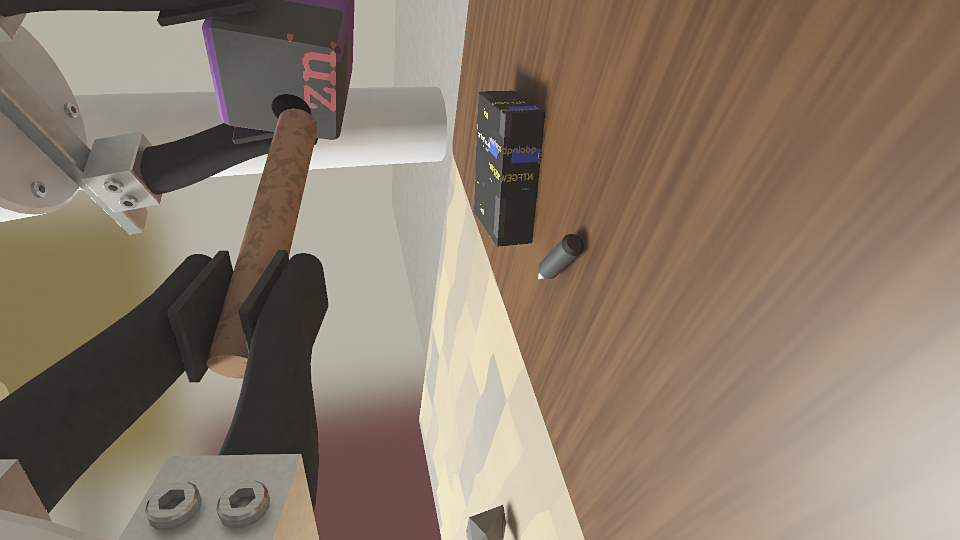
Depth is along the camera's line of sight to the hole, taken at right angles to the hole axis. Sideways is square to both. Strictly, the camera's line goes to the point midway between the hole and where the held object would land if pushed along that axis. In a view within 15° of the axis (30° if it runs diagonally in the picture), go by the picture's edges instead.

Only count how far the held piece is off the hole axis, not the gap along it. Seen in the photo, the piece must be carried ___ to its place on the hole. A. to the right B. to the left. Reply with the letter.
B
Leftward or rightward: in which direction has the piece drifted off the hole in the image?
Rightward
